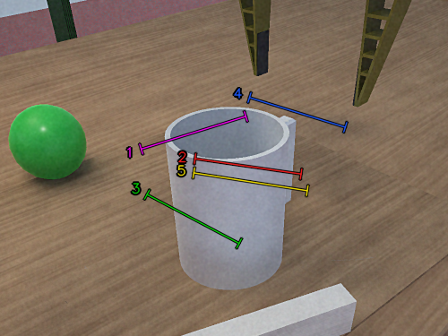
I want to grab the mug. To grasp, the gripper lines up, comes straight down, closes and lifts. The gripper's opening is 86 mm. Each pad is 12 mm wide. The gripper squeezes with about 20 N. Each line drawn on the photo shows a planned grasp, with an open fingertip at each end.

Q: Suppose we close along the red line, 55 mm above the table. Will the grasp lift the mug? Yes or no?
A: Yes
